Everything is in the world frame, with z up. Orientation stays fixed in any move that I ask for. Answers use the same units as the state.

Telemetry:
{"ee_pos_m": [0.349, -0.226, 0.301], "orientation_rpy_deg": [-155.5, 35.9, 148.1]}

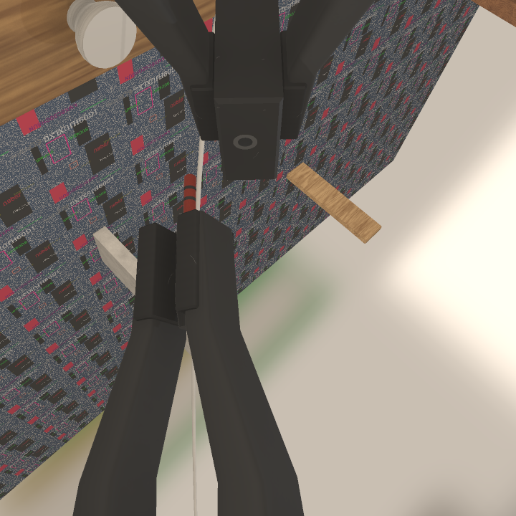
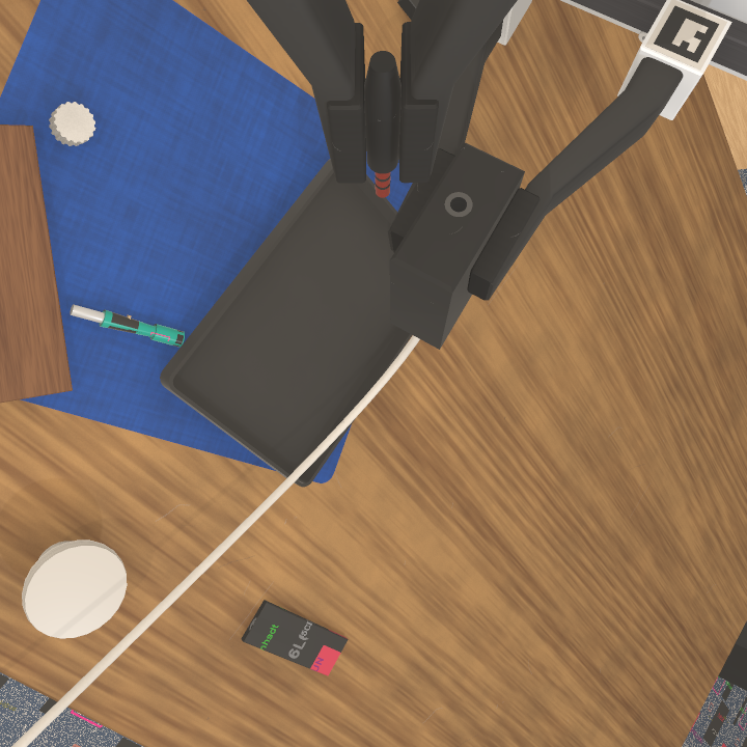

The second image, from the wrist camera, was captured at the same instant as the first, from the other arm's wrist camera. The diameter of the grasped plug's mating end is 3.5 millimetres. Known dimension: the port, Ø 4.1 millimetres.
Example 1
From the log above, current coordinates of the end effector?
[0.349, -0.226, 0.301]
